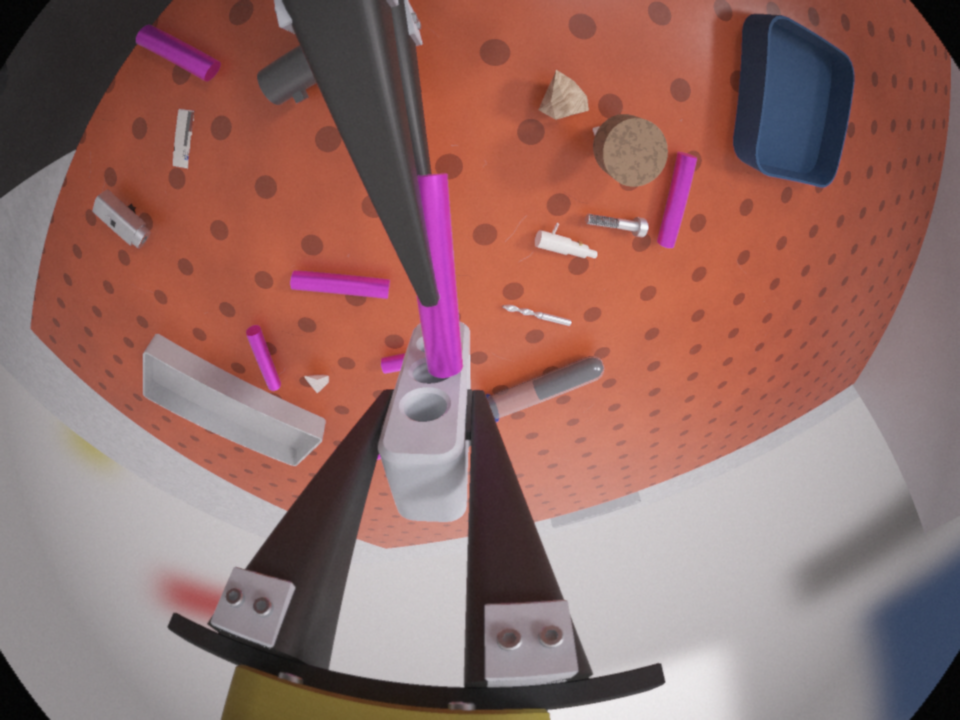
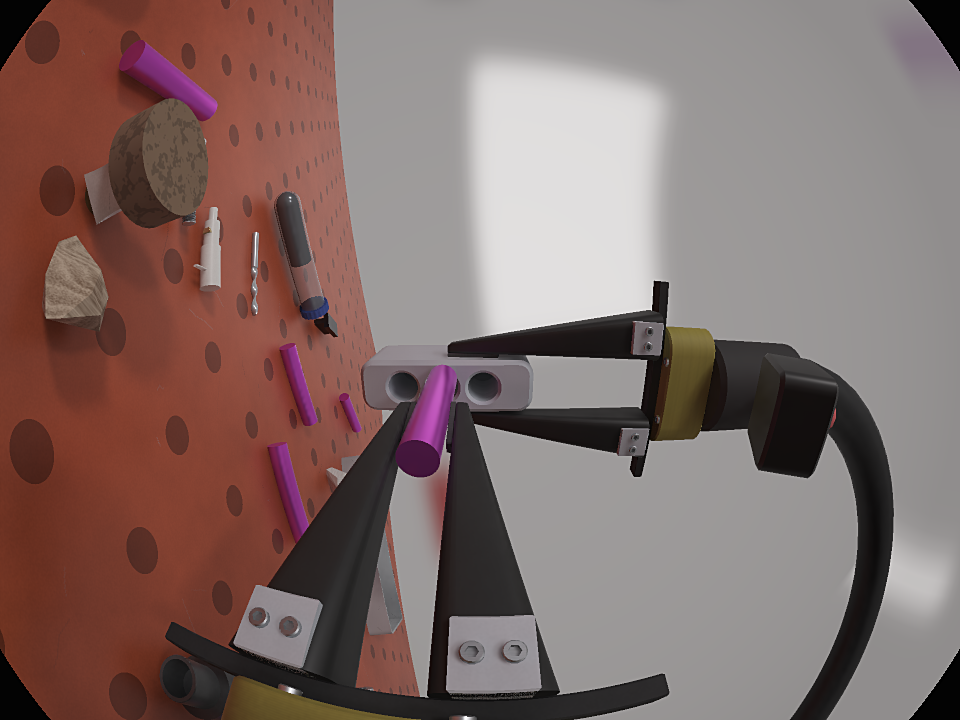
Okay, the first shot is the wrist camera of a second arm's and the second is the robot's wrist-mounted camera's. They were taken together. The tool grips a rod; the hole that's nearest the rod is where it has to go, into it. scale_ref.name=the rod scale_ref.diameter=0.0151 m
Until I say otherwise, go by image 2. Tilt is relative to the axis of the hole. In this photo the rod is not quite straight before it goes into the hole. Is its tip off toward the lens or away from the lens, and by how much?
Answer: Toward the lens, 3°
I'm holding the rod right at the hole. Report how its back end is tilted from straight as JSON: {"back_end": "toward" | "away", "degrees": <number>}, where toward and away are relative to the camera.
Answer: {"back_end": "away", "degrees": 3}
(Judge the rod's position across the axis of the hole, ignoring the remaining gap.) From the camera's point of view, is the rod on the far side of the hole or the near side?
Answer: The near side
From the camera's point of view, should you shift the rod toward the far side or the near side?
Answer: The far side
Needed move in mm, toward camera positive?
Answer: -6 mm
